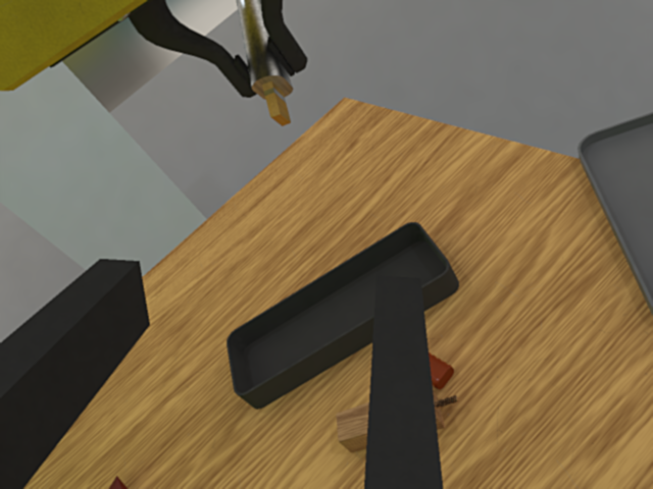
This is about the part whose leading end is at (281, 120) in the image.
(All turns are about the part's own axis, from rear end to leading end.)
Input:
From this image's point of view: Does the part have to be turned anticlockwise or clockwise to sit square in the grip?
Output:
anticlockwise
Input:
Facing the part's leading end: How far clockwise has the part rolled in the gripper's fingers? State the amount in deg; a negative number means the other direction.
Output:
7
